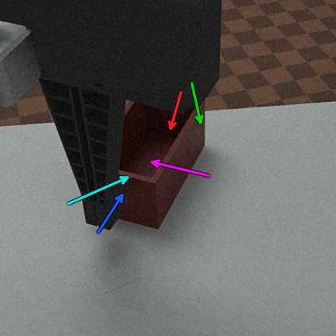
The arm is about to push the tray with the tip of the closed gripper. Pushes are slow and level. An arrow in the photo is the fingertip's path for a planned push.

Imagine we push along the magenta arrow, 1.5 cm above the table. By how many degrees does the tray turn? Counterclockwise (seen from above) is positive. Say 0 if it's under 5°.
0
